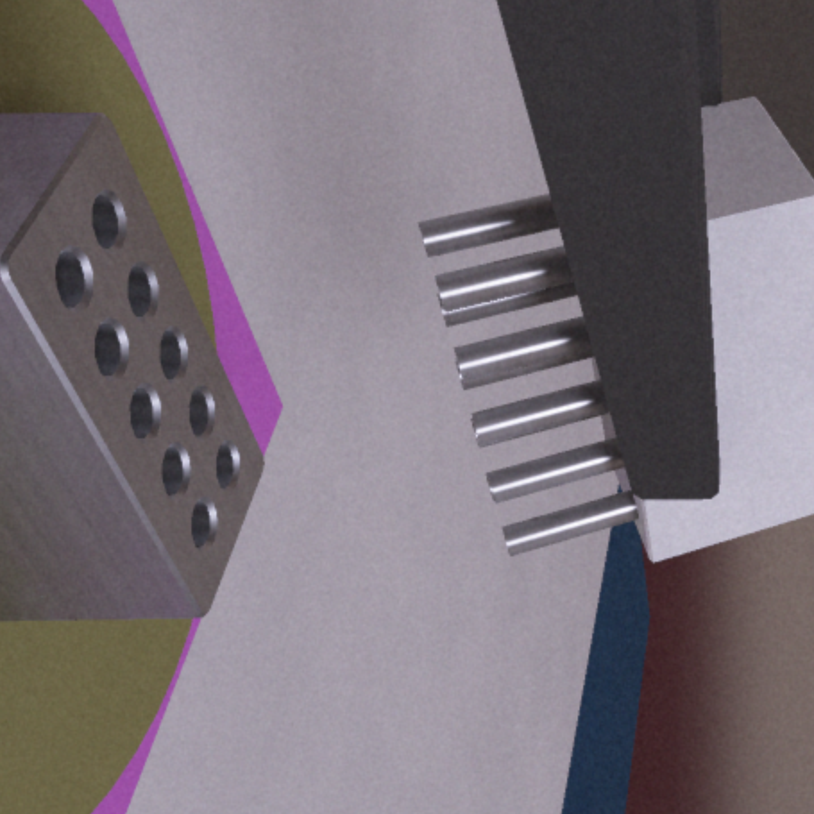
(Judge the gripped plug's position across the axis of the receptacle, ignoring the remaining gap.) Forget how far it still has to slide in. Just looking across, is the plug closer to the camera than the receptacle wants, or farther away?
closer

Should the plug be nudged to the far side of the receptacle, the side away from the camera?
Yes

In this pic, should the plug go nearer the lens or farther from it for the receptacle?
Farther

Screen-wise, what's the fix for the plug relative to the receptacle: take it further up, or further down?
Take it further up on the screen.

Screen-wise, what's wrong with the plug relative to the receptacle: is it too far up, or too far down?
It's too far down on the screen.

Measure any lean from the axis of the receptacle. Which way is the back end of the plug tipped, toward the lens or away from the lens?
Away from the lens

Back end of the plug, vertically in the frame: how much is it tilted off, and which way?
14°, up
